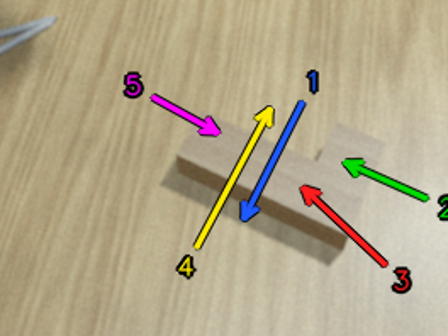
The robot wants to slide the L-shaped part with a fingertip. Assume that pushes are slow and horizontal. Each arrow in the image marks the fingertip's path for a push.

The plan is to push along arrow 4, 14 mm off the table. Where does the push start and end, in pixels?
From (197, 246) to (269, 109)

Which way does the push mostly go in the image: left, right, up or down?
up

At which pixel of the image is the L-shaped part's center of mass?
(288, 175)

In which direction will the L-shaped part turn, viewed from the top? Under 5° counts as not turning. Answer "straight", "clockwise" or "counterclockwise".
clockwise
